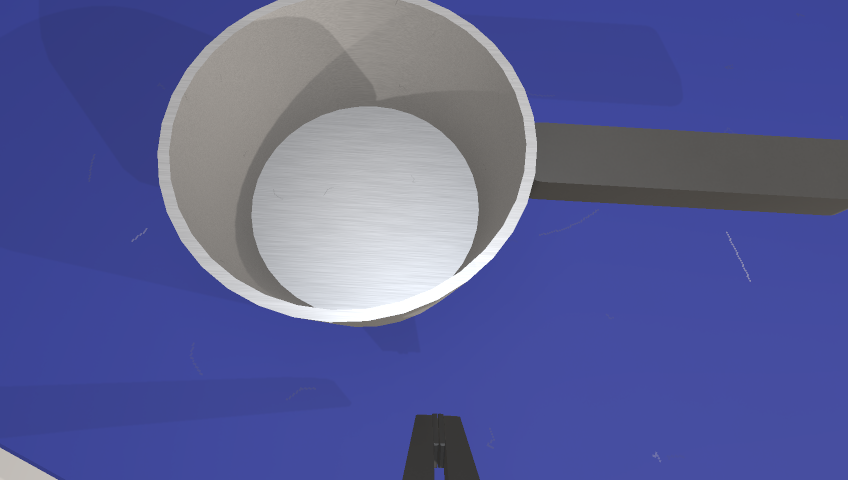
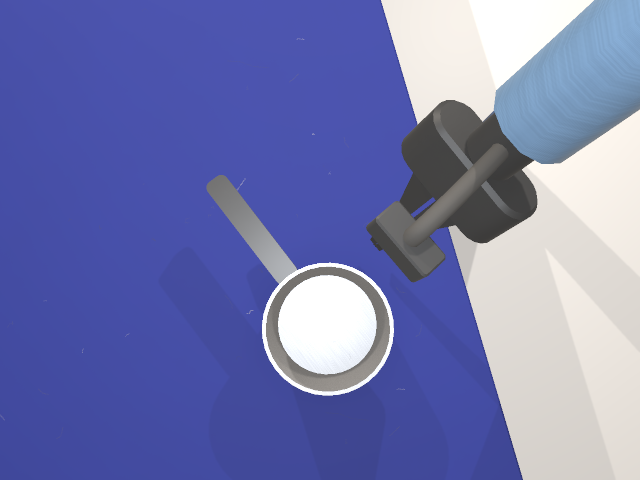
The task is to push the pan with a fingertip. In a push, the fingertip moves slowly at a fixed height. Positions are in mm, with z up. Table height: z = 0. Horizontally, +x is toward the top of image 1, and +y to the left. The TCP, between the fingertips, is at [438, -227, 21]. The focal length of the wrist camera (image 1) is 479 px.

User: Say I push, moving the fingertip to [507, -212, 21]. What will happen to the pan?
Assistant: It slides along with almost no turn.

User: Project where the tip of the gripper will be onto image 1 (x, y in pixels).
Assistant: [396, 235]

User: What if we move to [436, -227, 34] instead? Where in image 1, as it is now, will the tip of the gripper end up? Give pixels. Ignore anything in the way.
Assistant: [439, 433]
